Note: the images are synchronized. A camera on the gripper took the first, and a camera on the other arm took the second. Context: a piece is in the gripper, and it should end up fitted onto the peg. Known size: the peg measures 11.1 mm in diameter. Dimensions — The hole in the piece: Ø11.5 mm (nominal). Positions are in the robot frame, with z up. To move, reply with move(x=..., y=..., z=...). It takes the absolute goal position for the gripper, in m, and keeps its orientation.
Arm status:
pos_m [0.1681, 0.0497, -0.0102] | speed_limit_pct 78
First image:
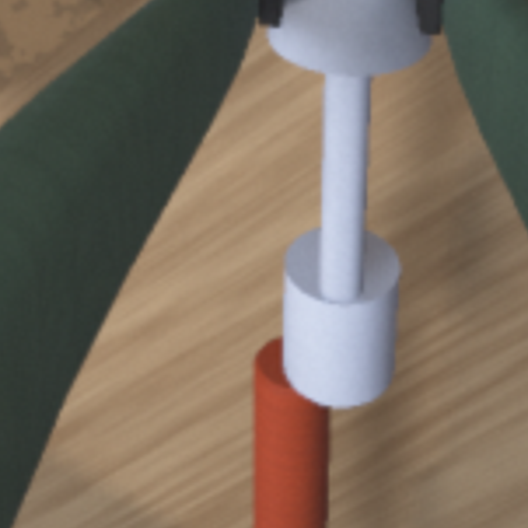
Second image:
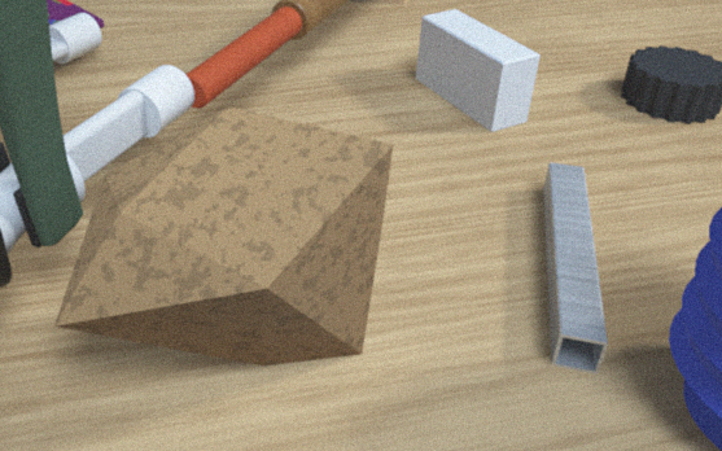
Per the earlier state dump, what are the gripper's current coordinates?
[0.1681, 0.0497, -0.0102]
